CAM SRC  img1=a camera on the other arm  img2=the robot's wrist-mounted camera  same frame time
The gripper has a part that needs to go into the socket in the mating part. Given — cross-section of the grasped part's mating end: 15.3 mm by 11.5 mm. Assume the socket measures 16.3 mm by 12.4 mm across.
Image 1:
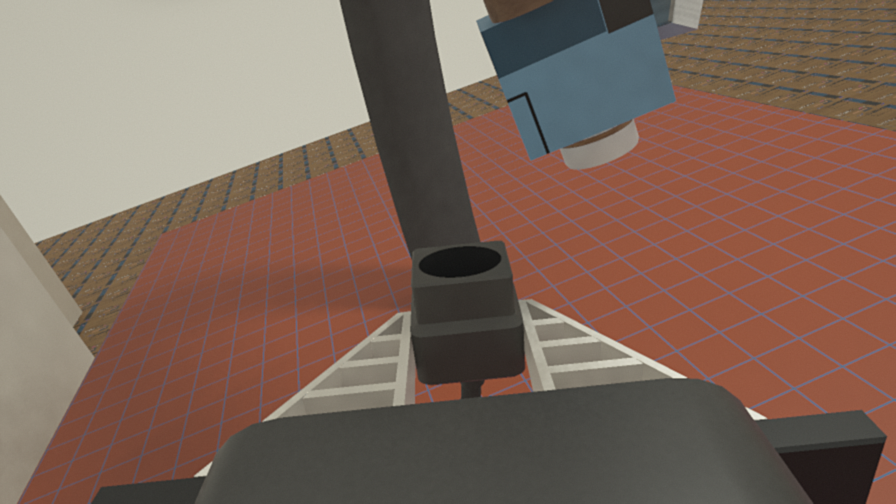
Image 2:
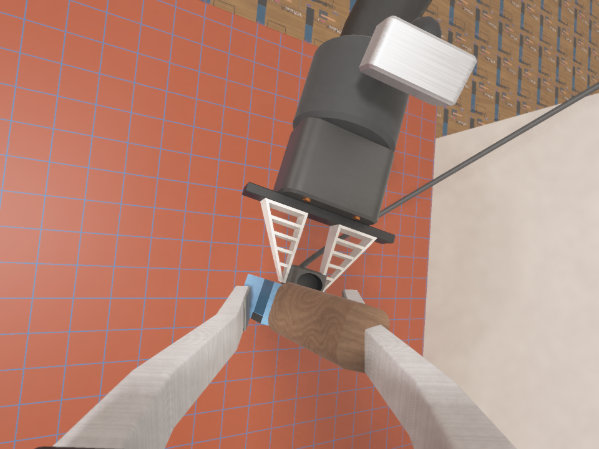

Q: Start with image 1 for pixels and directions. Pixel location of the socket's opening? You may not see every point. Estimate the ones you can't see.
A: (459, 261)
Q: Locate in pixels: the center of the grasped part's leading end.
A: (602, 153)
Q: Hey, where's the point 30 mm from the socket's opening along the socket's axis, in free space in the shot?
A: (443, 107)
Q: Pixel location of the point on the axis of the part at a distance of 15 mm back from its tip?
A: (579, 84)
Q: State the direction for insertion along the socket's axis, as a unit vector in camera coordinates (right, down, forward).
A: [0.09, 0.88, 0.47]
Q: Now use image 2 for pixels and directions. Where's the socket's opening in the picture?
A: (309, 283)
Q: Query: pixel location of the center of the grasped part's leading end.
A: (258, 295)
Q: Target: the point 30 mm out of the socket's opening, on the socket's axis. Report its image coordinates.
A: (329, 287)
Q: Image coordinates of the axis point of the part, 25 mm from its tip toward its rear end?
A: (283, 306)
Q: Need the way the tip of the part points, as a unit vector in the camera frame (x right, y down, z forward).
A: [-0.57, -0.03, 0.82]
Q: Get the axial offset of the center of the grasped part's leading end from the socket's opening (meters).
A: 0.0138
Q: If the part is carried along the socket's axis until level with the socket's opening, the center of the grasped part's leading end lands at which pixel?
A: (253, 293)
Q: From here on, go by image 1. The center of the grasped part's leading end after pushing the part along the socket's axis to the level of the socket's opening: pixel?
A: (600, 214)
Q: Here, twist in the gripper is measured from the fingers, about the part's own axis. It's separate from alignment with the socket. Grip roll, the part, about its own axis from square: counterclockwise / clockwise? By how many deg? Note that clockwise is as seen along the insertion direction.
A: 20° clockwise
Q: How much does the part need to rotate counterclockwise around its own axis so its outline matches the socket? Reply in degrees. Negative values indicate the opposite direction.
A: +2
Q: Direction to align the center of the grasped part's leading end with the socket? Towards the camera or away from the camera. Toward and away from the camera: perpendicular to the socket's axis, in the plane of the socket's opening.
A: towards
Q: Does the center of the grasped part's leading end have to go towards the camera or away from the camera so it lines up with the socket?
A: towards
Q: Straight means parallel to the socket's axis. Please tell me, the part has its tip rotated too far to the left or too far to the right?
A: Too far to the right.
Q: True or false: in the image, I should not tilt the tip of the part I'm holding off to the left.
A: False
